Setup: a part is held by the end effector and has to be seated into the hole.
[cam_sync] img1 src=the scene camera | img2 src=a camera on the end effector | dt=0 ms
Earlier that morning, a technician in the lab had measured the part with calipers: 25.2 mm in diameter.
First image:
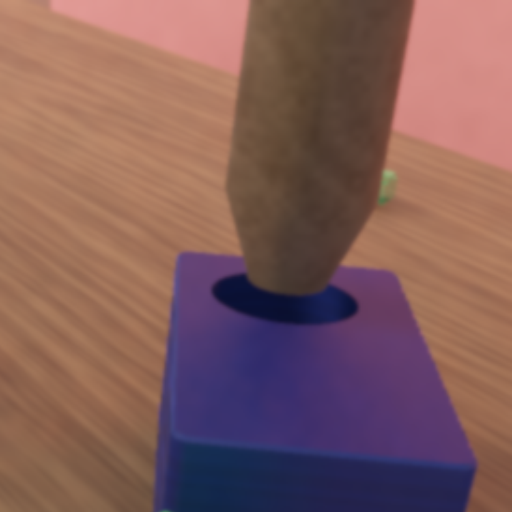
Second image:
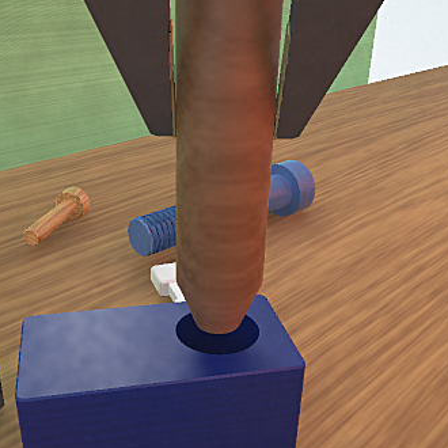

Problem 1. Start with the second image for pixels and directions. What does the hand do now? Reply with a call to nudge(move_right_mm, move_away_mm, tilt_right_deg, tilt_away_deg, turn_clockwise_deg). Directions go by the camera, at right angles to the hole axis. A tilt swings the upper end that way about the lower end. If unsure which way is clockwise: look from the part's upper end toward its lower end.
nudge(0.0, 0.0, 0, 0, 0)
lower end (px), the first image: (287, 280)
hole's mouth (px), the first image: (284, 297)
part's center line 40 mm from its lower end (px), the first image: (325, 39)
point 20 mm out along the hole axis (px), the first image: (302, 183)
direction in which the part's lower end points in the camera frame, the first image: [-0.07, 0.88, 0.46]
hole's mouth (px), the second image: (217, 329)
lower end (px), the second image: (217, 321)
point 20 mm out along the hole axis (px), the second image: (219, 271)
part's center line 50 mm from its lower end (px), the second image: (223, 160)
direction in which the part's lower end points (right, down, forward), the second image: [-0.02, 0.89, 0.45]
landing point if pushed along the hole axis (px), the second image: (217, 329)
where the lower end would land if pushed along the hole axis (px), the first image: (284, 297)
